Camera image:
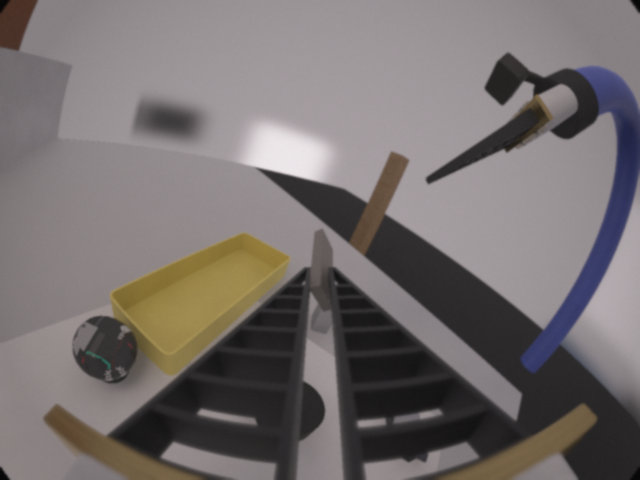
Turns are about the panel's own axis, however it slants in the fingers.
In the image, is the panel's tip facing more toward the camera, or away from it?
Away

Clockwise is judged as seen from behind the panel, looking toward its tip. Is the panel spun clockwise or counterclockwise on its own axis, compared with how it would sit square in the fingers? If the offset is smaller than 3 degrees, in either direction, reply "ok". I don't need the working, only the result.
Counterclockwise
